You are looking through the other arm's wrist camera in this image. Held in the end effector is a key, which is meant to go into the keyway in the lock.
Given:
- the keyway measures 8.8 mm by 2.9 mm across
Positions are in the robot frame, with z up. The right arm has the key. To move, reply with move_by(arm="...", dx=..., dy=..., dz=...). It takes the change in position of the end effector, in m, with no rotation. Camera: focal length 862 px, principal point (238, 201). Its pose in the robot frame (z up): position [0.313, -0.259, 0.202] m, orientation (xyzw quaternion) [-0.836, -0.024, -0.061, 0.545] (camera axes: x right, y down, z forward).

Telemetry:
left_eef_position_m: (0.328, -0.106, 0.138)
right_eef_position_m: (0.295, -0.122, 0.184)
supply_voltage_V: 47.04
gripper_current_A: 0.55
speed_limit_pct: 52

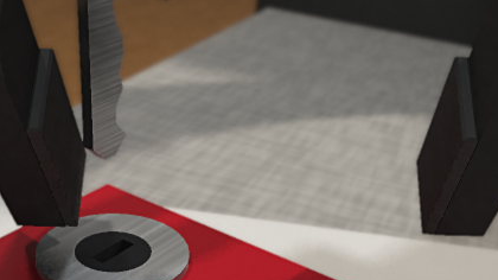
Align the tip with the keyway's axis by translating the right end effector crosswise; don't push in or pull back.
move_by(arm="right", dx=0.001, dy=0.000, dz=0.000)
